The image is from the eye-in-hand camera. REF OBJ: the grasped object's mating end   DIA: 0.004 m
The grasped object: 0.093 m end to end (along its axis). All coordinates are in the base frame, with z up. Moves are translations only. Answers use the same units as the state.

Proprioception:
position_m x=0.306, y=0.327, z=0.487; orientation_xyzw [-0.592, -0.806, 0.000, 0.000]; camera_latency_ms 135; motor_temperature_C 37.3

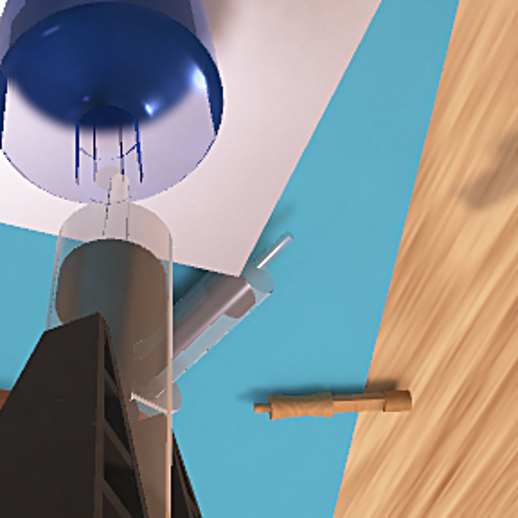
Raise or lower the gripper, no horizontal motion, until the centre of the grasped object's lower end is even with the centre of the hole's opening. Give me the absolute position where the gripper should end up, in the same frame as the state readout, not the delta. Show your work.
Now at x=0.306, y=0.327, z=0.487
Move by x=0.000, y=0.000, z=-0.011
x: 0.306 + 0.000 = 0.306
y: 0.327 + 0.000 = 0.327
z: 0.487 - 0.011 = 0.476
=> x=0.306, y=0.327, z=0.476
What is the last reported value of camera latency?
135 ms
